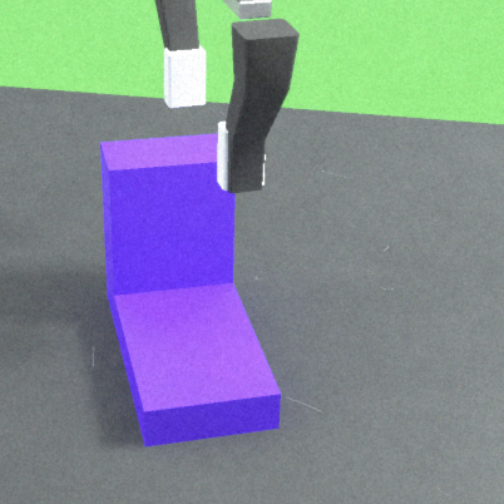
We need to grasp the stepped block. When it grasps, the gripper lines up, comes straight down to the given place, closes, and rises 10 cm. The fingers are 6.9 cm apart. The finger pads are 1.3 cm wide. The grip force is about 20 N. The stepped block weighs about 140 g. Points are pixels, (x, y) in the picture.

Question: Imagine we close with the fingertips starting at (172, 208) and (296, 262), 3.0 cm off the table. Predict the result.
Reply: A finger catches its edge, and pushes it aside.
